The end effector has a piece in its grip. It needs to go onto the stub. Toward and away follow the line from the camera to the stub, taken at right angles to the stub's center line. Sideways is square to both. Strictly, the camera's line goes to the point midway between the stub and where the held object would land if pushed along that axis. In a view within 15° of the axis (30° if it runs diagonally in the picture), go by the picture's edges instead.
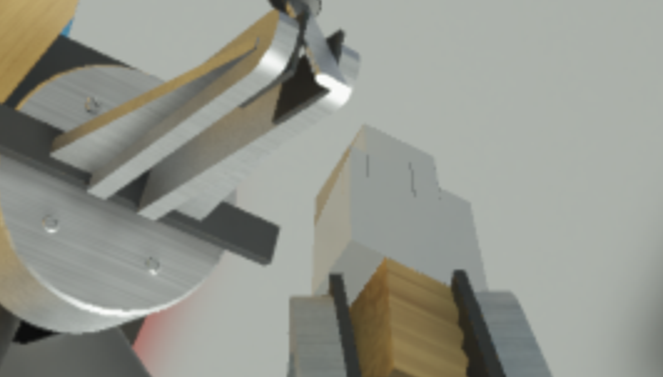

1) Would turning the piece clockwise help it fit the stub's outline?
Yes.
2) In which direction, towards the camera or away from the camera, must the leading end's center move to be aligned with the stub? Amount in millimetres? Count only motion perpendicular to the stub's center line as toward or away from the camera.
Away, 2.4 mm
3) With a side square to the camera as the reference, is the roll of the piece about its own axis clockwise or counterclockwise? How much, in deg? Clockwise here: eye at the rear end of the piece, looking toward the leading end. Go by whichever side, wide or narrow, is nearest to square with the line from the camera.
Clockwise, 34°
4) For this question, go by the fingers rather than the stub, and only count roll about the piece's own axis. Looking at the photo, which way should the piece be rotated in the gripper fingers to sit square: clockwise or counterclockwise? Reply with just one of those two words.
counterclockwise
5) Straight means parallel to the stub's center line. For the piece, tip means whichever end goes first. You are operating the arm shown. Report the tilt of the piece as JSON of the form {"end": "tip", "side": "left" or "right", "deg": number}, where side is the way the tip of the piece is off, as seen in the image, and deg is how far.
{"end": "tip", "side": "right", "deg": 11}
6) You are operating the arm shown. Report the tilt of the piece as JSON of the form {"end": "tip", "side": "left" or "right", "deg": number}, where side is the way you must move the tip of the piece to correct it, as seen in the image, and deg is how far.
{"end": "tip", "side": "left", "deg": 11}
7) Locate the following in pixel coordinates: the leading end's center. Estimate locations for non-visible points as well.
(388, 156)
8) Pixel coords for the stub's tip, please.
(333, 84)
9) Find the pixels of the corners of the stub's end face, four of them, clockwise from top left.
(320, 73), (351, 88), (346, 95), (315, 80)
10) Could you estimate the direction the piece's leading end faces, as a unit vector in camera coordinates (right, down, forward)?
[0.10, -0.49, 0.86]
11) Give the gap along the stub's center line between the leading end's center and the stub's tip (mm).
34.8 mm
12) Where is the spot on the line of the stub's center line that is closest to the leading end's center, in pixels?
(375, 176)
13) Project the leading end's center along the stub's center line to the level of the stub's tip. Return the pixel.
(343, 67)
